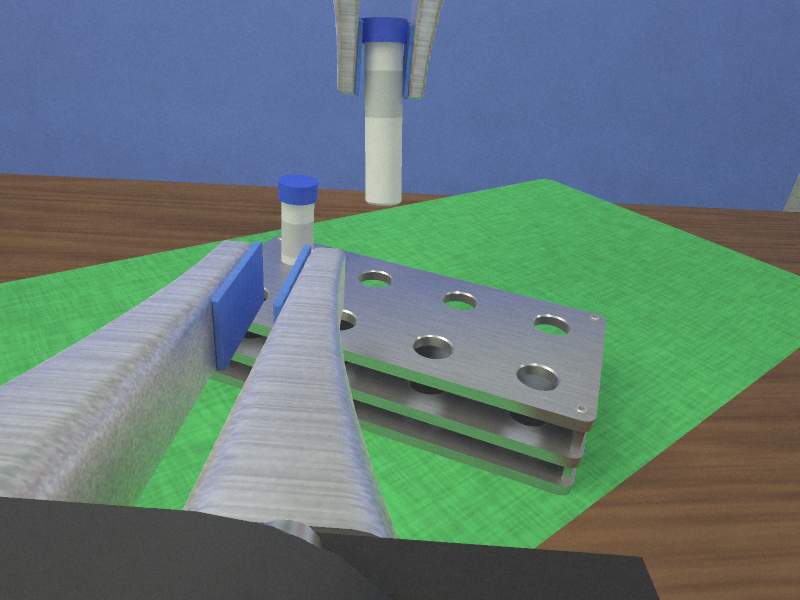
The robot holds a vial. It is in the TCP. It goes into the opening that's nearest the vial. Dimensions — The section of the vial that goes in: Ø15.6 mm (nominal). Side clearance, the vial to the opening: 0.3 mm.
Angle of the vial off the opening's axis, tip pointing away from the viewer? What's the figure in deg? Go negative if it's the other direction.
-9
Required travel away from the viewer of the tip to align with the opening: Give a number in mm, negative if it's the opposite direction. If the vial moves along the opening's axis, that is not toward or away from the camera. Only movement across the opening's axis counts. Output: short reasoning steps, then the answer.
Tip at (383, 202), opening at (375, 278)
Gap along the axis ≈ 42.4 mm
Pushed straight in, it lands at (375, 287)
Its miss has a component of 8.7 px toward the viewer
Scale that way ≈ 0.98 px/mm
Offset = 8.7 / 0.98 = 8.9 mm
Final answer: 8.9
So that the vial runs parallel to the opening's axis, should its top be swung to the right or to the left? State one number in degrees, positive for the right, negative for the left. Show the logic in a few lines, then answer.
Tip at (383, 202)
50 mm back along its center line: (383, 80)
If it were straight, that would be at (394, 82)
The difference has a component of 10.8 px to the left
At about 2.49 px/mm, that's 10.8 / 2.49 = 4.3 mm
Its top leans asin(4.3 / 50) = 5° that way, so its tip points to the right
Final answer: 5
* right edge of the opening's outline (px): (392, 280)
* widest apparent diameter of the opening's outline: 33 px
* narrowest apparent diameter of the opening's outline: 15 px
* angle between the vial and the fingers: 10°
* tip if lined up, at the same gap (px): (382, 195)
